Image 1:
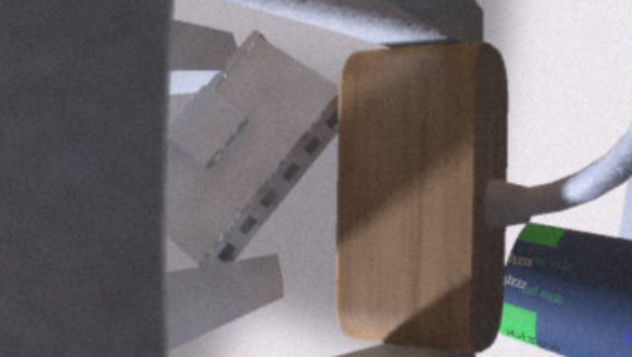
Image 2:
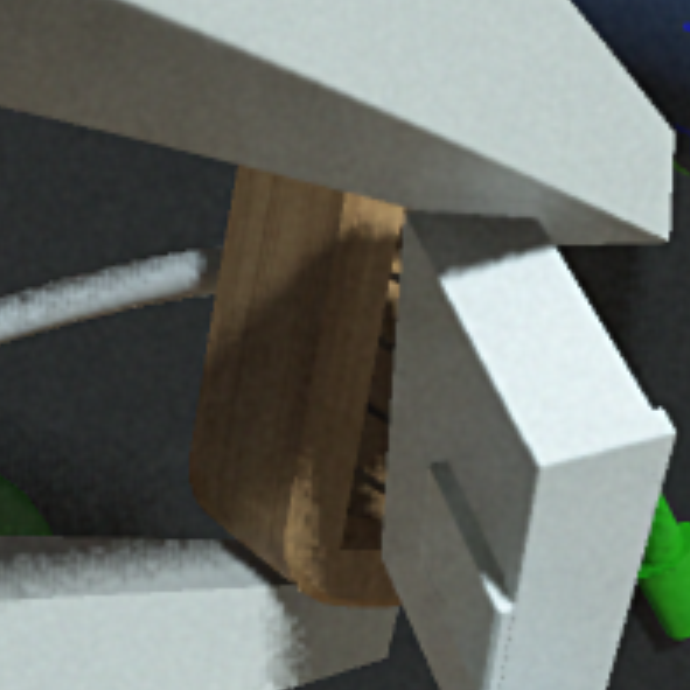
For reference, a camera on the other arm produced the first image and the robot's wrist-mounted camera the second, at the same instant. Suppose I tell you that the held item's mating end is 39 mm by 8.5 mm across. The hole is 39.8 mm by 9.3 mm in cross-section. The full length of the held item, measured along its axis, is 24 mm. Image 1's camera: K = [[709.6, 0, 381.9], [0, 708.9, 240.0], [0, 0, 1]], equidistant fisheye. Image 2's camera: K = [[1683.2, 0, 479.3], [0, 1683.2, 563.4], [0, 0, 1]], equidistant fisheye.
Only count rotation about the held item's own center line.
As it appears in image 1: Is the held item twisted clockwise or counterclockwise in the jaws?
Clockwise
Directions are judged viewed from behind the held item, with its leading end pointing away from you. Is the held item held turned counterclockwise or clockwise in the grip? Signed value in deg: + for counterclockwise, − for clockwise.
24
